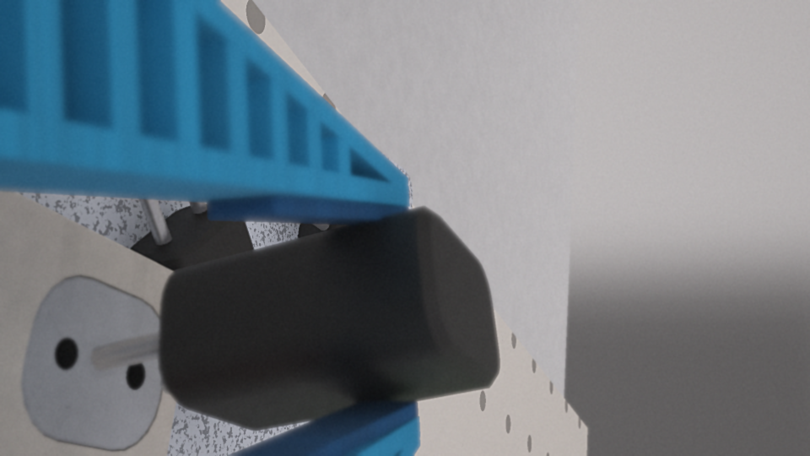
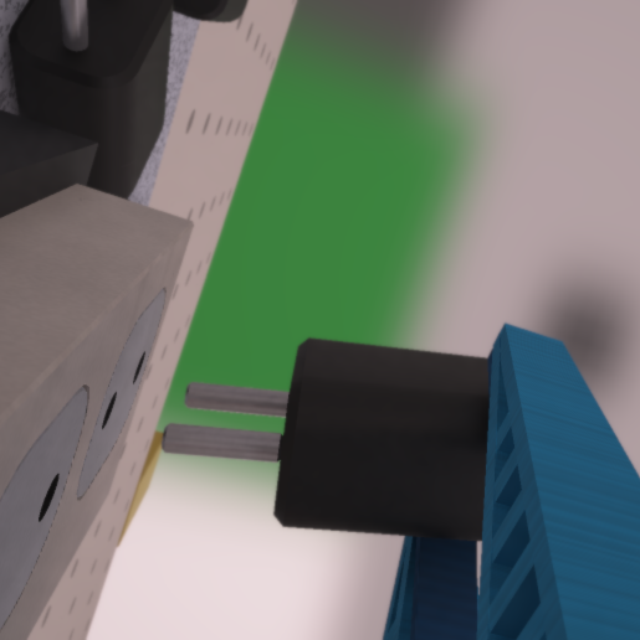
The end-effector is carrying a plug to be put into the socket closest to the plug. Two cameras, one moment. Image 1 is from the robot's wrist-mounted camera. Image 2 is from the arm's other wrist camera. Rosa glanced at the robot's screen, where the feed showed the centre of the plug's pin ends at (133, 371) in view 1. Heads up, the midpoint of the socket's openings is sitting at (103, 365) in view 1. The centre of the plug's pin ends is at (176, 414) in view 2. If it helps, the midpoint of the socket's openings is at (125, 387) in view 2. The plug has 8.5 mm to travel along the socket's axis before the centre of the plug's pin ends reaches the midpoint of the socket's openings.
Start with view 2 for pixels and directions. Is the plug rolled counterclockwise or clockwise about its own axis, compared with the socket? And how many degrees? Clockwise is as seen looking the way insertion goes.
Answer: clockwise, 2°

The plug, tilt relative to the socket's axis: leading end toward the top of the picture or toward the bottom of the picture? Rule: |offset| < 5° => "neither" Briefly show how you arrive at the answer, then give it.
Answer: Leading end at (176, 414)
30 mm back along its center line: (368, 432)
If it were straight, that would be at (359, 464)
The difference has a component of 33.1 px toward the top of the picture
At about 6.24 px/mm, that's 33.1 / 6.24 = 5.3 mm
Its rear end leans asin(5.3 / 30) = 10° that way, so its leading end points toward the bottom of the picture
Answer: down

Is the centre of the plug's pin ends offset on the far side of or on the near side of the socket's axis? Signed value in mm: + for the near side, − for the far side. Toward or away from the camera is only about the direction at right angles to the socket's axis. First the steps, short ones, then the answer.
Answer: View 2: leading end at (176, 414), socket at (125, 387)
View 1: leading end at (133, 371), socket at (103, 365)
Let g be the gap along the axis, d the offset away from view 2's camera, and s the offset downward in view 2
s ≈ 1.9 mm
In view 2 it looks 8.4 mm out along the axis: 0.99 g + 0.11 d = 8.4
In view 1 it looks 1.2 mm across the axis (down is positive): 0.58 d + 0.82 s = 1.2
Solving: g = 8.6 mm, d = -0.6 mm
Answer: 0.6

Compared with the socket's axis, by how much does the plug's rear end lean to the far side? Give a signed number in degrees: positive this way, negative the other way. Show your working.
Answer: If it were straight, the plug would be seen about 87° from end-on
It's seen about 82° from end-on
Its rear end leans 87 - 82 = 5° to the near side, so its leading end points to the far side
Answer: -5

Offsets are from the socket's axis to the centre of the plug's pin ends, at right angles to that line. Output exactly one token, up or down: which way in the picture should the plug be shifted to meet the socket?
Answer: up

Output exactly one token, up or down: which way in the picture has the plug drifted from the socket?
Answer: down

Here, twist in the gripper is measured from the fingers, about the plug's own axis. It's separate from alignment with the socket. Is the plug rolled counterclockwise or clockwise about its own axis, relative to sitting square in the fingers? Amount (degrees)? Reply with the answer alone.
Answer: clockwise, 22°
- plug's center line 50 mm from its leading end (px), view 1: (387, 316)
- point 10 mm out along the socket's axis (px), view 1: (146, 365)
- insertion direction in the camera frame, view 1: [-0.92, 0.05, 0.38]
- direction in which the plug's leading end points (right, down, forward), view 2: [-0.97, -0.13, -0.20]
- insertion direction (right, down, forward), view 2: [-0.92, -0.31, -0.23]
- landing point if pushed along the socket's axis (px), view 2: (120, 399)
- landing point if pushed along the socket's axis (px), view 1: (96, 371)

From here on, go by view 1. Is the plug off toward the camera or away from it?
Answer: toward
